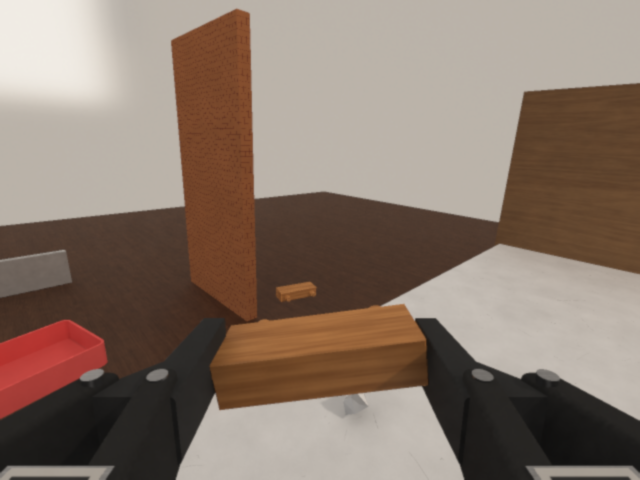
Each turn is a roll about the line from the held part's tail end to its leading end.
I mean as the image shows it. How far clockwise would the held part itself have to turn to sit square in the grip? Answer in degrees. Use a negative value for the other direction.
7.8
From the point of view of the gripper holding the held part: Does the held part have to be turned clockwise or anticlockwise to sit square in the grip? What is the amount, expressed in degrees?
7.8 degrees clockwise
